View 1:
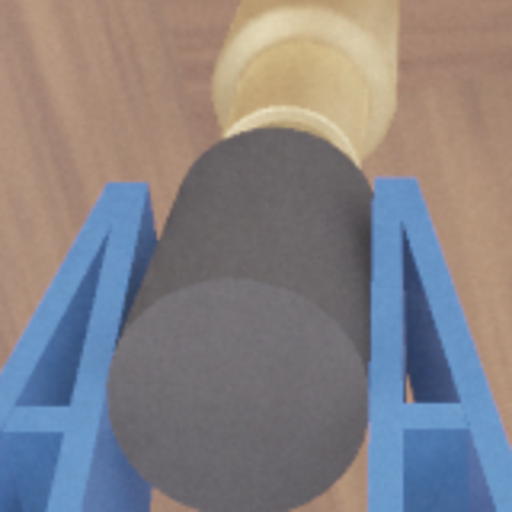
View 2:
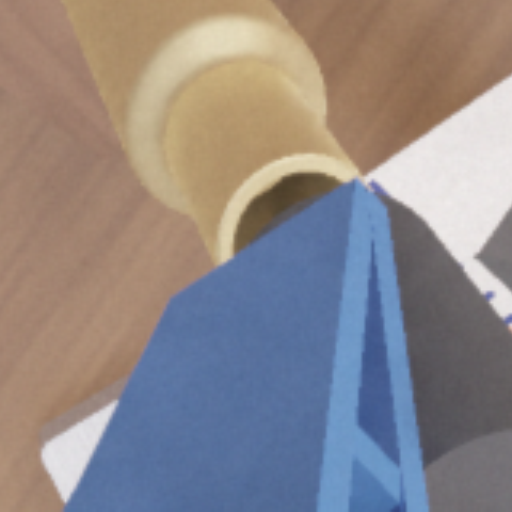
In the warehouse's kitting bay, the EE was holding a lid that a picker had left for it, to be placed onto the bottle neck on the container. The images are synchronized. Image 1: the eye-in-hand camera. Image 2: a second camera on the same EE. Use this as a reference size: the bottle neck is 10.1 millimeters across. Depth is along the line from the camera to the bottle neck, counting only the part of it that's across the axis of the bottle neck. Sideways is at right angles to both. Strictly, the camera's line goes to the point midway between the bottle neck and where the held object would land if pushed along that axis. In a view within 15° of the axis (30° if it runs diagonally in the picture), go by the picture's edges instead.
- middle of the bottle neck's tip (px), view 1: (285, 178)
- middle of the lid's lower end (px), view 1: (276, 224)
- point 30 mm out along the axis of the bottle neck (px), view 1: (244, 372)
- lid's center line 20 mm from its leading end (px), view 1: (246, 361)
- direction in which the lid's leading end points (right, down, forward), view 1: [0.07, -0.32, 0.95]
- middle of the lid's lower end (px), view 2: (337, 307)
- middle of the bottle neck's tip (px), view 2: (300, 240)
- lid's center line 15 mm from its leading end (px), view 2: (426, 459)
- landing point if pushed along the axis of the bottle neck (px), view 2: (298, 242)
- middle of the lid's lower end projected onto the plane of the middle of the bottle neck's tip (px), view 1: (285, 180)
